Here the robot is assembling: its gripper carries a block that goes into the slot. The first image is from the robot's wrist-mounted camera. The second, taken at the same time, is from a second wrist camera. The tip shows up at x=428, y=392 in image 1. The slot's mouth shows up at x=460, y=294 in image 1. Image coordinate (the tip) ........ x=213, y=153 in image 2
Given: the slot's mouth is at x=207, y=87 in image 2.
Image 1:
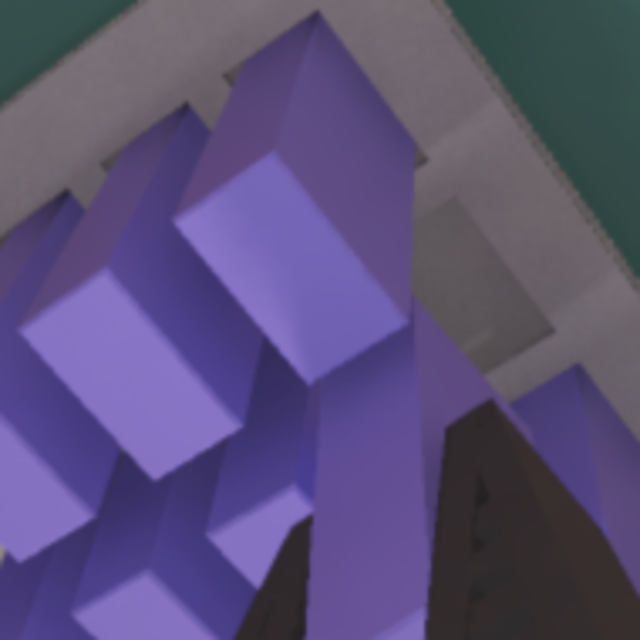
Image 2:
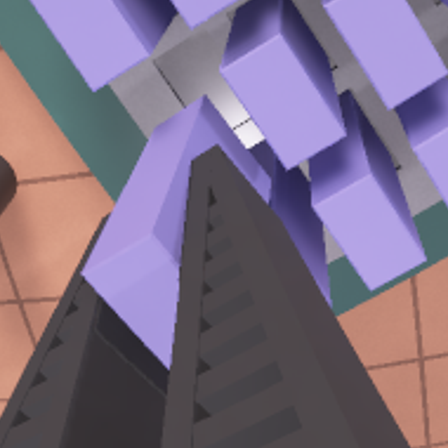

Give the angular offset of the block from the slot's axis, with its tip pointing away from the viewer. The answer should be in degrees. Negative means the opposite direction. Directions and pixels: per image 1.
2
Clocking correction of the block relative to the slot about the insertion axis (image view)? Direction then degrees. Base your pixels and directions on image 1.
CW 3 deg
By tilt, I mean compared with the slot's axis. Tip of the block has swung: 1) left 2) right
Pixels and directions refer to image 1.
1
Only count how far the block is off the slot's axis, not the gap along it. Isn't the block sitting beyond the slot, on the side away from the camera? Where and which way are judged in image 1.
No
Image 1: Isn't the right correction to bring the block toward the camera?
No
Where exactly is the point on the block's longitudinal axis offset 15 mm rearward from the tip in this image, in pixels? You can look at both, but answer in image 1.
x=435, y=472
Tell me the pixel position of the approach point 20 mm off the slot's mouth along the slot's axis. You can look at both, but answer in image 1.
x=464, y=376
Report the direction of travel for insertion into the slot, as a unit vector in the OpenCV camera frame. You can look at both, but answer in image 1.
[-0.06, -0.38, 0.93]
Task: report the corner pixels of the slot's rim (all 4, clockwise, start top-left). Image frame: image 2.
x=151, y=61, x=204, y=27, x=262, y=112, x=209, y=144
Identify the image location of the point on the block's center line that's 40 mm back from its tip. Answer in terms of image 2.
x=178, y=274
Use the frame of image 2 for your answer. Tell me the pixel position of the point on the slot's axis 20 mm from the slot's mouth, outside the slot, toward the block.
x=197, y=118
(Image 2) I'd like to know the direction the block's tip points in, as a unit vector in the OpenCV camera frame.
[0.10, -0.25, 0.96]
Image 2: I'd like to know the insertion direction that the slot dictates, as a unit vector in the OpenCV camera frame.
[0.06, -0.22, 0.97]
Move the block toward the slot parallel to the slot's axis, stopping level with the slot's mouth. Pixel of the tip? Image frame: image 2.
x=224, y=102
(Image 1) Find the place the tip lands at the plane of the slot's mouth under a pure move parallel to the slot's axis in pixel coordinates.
x=428, y=271
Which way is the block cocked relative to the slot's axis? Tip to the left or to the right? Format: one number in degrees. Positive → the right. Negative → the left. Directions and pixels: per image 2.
2
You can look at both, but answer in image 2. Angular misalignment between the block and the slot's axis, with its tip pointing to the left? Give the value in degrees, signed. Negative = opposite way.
-2
